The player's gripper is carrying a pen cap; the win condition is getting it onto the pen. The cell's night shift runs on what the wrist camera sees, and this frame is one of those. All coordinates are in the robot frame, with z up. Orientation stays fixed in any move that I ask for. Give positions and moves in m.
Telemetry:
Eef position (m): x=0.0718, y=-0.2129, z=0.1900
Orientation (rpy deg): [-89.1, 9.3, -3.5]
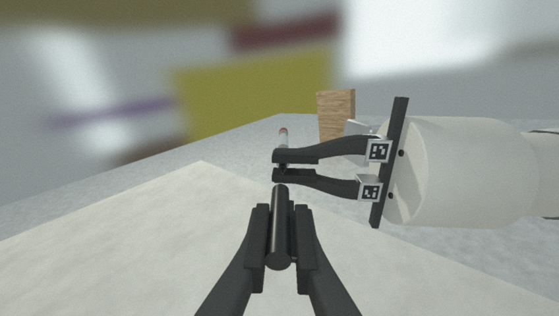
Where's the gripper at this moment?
x=0.0718, y=-0.2129, z=0.1900
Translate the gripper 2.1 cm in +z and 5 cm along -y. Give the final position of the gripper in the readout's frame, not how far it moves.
x=0.0718, y=-0.2629, z=0.2110
